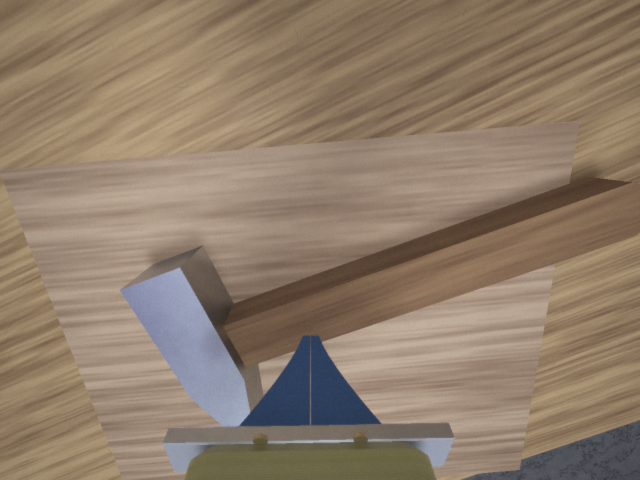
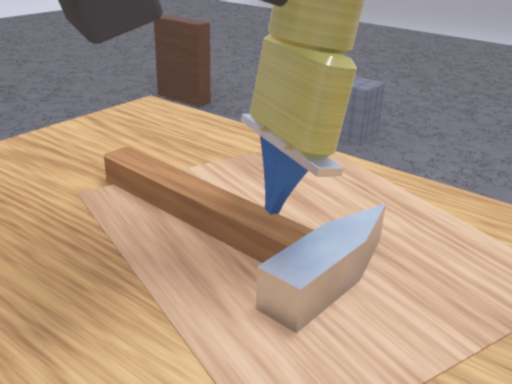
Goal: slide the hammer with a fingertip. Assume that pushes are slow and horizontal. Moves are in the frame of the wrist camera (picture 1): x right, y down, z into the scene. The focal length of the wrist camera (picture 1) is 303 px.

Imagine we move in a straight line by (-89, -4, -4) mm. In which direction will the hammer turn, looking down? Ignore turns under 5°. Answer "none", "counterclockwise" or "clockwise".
counterclockwise
